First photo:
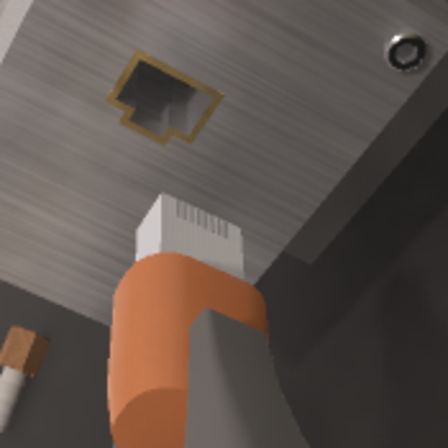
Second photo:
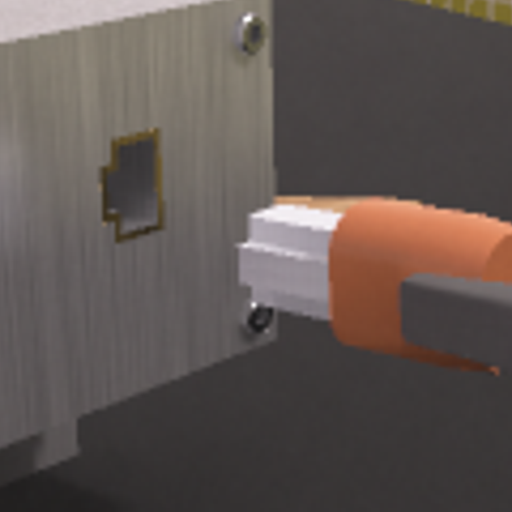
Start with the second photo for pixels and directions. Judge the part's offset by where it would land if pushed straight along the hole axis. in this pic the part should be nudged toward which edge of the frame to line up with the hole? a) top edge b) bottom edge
a
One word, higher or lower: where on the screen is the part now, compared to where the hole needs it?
lower
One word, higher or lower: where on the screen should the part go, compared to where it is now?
higher
